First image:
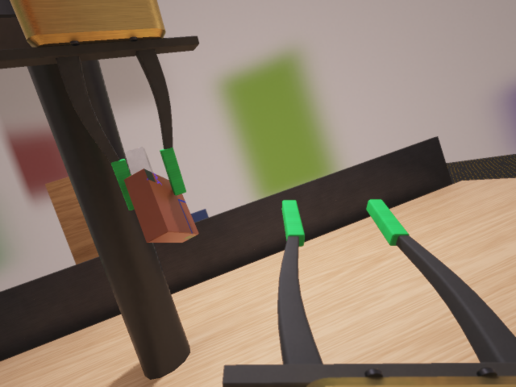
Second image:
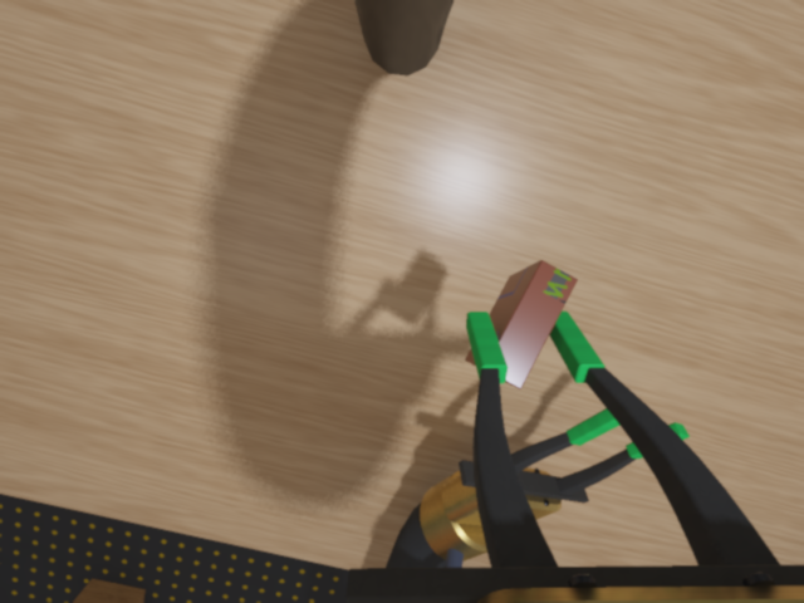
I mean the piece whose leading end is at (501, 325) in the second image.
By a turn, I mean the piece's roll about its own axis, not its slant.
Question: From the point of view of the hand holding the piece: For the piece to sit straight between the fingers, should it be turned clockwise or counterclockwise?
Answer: Counterclockwise
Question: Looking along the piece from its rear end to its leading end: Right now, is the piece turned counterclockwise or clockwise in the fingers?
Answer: Clockwise
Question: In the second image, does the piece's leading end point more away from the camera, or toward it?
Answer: Away
